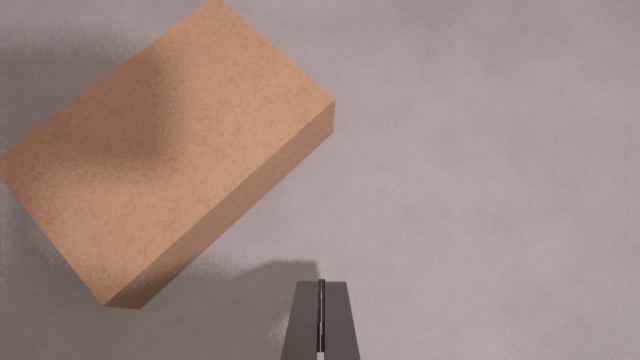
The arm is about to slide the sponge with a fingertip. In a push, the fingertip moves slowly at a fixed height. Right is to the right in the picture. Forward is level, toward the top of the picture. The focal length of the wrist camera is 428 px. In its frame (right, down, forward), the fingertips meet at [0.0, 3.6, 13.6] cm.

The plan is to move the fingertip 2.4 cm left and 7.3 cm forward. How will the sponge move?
It slides, and turns counterclockwise by about 30° (seen from above).

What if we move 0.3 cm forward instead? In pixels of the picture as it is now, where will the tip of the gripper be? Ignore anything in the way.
[321, 284]
